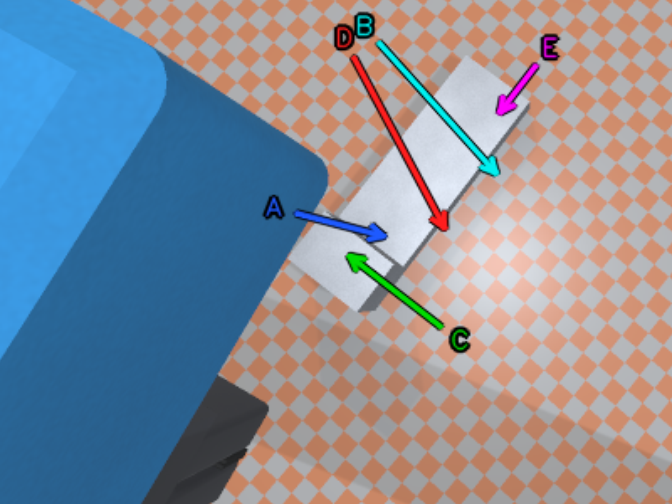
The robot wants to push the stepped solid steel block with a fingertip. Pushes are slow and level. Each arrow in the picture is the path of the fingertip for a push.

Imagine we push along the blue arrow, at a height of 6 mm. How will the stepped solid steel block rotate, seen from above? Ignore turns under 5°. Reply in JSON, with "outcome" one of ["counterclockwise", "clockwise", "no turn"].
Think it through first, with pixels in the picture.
The push goes from (296, 213) to (383, 236).
In the picture, it goes mostly right.
The center of mass is at (402, 202).
The push's line passes below the center of mass.
Pushing right, below the center of mass, turns it counterclockwise.
Answer: {"outcome": "counterclockwise"}
